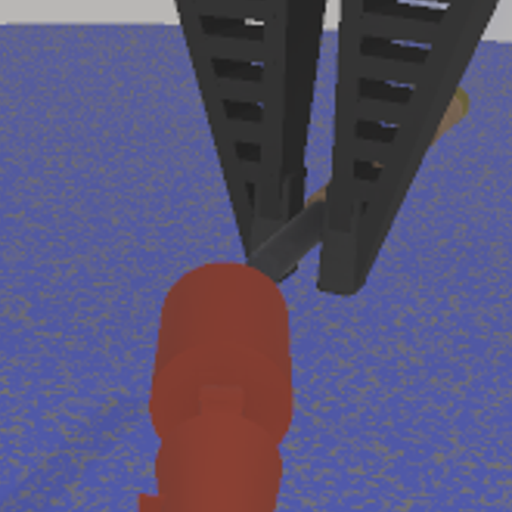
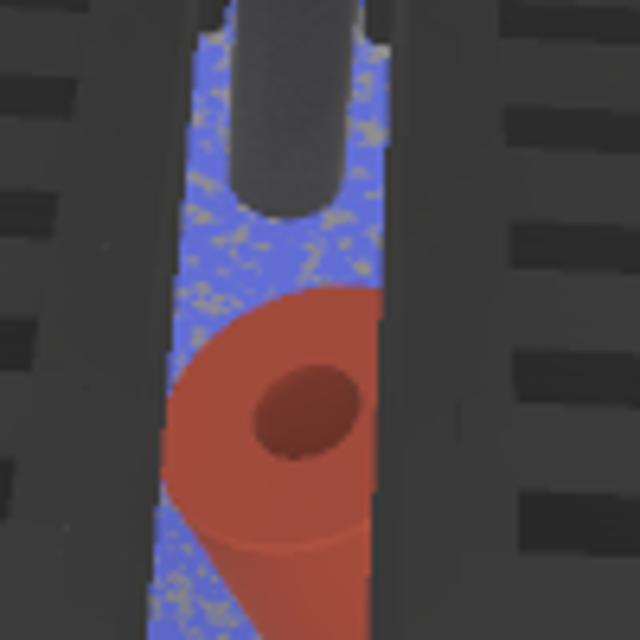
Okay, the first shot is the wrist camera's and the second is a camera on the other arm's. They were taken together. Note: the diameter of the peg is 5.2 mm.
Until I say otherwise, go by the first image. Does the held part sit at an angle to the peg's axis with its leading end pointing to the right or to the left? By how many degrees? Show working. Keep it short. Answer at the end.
Leading end at [224, 319]
30 mm back along its center line: [220, 433]
If it were straight, that would be at [121, 418]
The difference has a component of 92.4 px to the right
At about 8.68 px/mm, that's 92.4 / 8.68 = 10.6 mm
Its back end leans asin(10.6 / 30) = 21° that way, so its leading end points to the left
=> Left, 21°
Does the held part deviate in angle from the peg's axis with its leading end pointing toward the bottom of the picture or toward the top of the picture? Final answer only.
Up
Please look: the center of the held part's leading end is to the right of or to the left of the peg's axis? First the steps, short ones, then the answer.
Leading end at [224, 319], peg at [261, 270]
Gap along the axis ≈ 17.5 mm
Pushed straight on, it lands at [273, 274]
Its miss has a component of 12.1 px to the right
Scale that way ≈ 7.06 px/mm
Offset = 12.1 / 7.06 = 1.7 mm
=> Right
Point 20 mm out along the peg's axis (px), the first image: [204, 323]
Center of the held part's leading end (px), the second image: [306, 411]
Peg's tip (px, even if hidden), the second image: [285, 183]
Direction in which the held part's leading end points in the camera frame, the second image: [-0.31, -0.68, -0.66]
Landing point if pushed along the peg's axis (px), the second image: [323, 182]
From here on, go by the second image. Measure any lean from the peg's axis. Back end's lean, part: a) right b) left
a
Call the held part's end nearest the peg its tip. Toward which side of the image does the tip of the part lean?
Left
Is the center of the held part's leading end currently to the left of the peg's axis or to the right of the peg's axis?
Right
